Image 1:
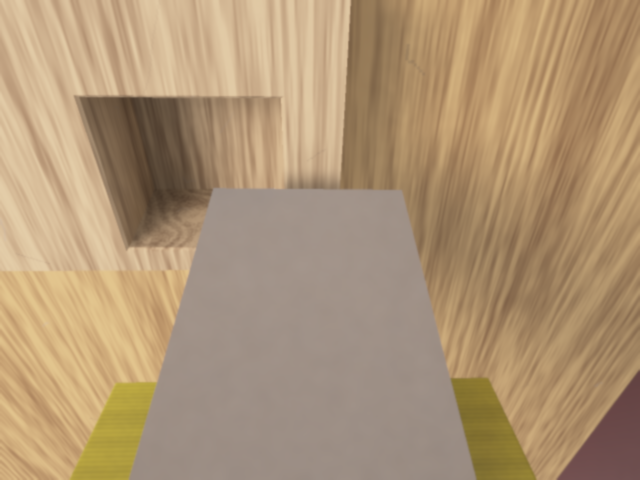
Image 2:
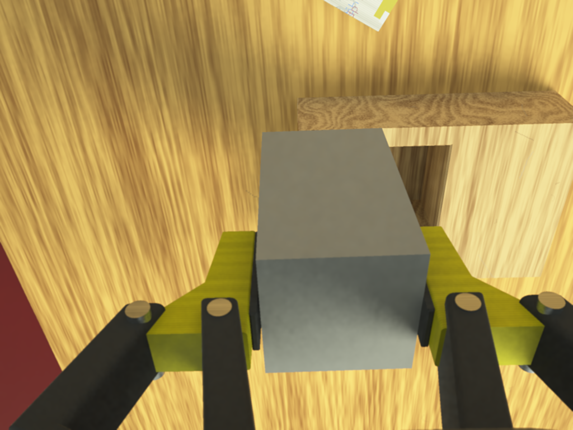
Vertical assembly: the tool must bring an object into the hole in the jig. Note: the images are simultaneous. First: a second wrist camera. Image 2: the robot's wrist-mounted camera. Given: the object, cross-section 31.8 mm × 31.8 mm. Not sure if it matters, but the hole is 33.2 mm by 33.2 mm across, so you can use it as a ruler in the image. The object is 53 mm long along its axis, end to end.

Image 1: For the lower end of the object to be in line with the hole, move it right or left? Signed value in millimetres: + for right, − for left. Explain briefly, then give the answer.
Leading end at (307, 258), hole at (195, 183)
Gap along the axis ≈ 8.9 mm
Pushed straight in, it lands at (307, 228)
Its miss has a component of 116.6 px right
Scale that way ≈ 5.13 px/mm
Offset = 116.6 / 5.13 = 22.7 mm
So: -22.7
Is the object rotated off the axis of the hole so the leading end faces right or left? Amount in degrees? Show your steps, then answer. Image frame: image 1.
Leading end at (307, 258)
30 mm back along its center line: (305, 402)
If it were straight, that would be at (309, 402)
The difference has a component of 3.4 px left
At about 6.97 px/mm, that's 3.4 / 6.97 = 0.5 mm
Its back end leans asin(0.5 / 30) = 1° that way, so its leading end points right
So: right, 1°
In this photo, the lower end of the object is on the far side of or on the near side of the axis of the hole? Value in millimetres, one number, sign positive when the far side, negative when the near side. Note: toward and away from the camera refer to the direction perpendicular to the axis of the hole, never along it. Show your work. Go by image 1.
Image 1: leading end at (307, 258), hole at (195, 183)
Image 2: leading end at (321, 181), hole at (388, 195)
Let g be the gap along the axis, d the offset away from image 1's camera, and s the offset to the right in image 1
s ≈ 22.7 mm
In image 1 it looks 6.9 mm out along the axis: 0.58 g + 0.79 d - 0.17 s = 6.9
In image 2 it looks -9.1 mm out along the axis: 0.56 g - 0.73 d - 0.39 s = -9.1
Solving: g = 8.8 mm, d = 7.1 mm
So: +7.1
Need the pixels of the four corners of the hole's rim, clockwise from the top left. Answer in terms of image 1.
(77, 98), (280, 99), (286, 248), (128, 249)
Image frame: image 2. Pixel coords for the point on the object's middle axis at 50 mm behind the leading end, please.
(339, 308)
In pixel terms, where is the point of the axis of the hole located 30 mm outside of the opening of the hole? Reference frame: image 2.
(406, 258)
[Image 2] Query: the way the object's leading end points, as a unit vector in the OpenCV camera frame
[-0.02, -0.57, 0.82]
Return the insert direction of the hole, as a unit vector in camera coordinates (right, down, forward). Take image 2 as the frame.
[0.00, -0.57, 0.82]
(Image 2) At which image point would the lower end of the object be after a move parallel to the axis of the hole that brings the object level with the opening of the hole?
(319, 165)
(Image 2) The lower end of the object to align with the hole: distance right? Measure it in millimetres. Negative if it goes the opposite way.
+18.2
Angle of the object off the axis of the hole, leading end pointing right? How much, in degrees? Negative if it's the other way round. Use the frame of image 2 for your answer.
-1
